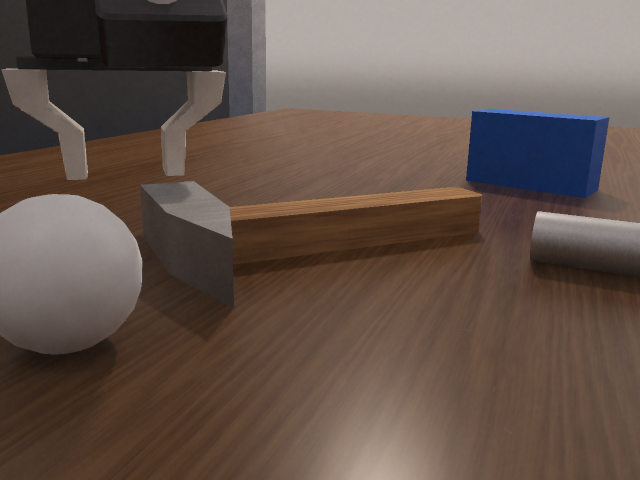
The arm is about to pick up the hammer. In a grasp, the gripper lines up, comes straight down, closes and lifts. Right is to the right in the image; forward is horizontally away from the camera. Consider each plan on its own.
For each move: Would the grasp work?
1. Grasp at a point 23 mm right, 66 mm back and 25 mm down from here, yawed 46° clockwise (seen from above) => No
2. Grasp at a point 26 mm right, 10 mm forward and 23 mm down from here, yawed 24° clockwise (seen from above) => No
